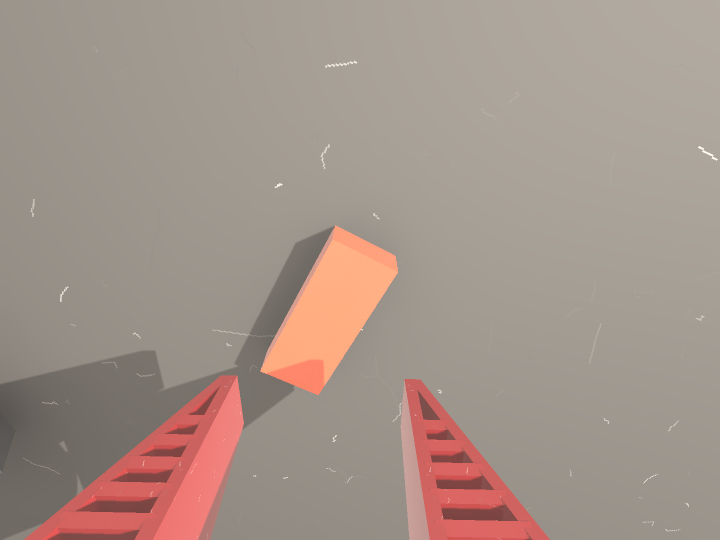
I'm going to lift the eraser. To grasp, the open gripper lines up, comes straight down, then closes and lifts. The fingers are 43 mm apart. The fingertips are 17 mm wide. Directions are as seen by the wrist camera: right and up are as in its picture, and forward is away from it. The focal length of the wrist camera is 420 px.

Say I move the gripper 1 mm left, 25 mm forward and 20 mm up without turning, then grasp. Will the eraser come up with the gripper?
Yes

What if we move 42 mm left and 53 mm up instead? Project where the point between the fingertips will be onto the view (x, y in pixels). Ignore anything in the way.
[161, 203]

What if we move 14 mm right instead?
[372, 400]

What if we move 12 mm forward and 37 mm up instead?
[325, 264]
